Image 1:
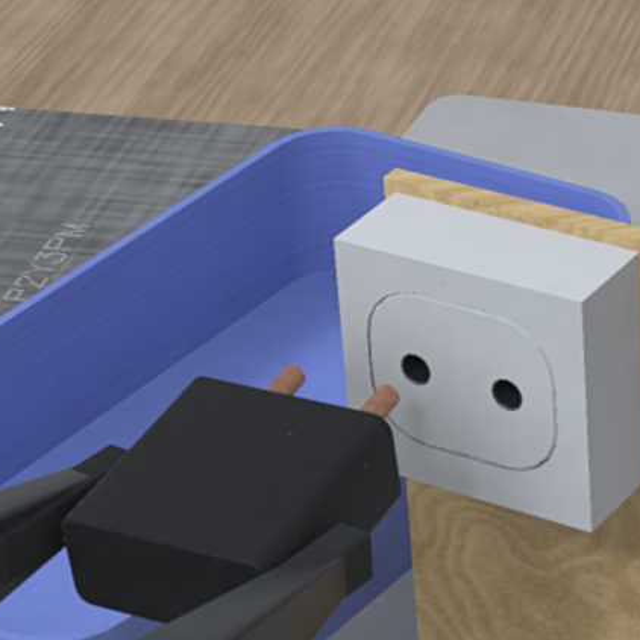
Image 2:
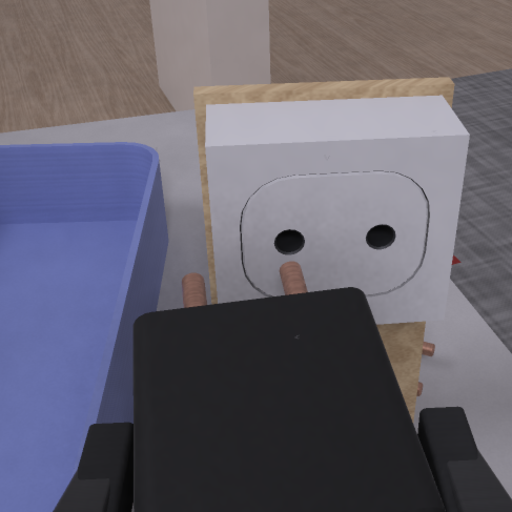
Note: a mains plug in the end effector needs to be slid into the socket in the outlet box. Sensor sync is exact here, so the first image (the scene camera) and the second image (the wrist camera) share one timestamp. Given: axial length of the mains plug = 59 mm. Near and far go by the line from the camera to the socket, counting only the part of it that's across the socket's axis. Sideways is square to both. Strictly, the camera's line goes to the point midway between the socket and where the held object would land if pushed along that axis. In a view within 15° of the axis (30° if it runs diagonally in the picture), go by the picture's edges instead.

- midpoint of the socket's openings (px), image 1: (460, 382)
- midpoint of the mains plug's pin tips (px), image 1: (343, 383)
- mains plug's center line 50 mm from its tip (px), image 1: (197, 552)
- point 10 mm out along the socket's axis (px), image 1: (430, 408)
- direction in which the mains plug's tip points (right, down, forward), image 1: [0.44, -0.51, 0.73]
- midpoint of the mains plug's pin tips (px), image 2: (241, 273)
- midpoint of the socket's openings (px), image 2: (335, 239)
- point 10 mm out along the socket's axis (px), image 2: (342, 268)
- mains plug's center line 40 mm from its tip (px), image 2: (273, 447)
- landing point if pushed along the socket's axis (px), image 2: (240, 249)
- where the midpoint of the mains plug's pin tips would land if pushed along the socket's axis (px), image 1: (368, 362)

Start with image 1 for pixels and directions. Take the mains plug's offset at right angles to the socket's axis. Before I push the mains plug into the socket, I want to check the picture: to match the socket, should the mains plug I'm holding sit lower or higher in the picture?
lower

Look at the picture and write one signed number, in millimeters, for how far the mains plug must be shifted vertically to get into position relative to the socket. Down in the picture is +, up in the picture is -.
+13.2 mm

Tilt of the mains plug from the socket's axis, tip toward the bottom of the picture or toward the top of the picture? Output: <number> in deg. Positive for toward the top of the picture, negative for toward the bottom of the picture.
7

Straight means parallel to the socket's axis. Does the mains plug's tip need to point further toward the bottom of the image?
Yes

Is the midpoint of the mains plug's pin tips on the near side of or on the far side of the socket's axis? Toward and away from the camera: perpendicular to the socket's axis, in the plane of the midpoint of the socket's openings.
far side

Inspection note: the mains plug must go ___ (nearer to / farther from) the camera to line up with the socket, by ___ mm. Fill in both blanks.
Nearer to, 14.6 mm

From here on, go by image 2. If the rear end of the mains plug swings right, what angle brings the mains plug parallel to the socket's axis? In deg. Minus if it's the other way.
-4

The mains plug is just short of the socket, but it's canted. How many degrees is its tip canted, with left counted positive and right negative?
+4°
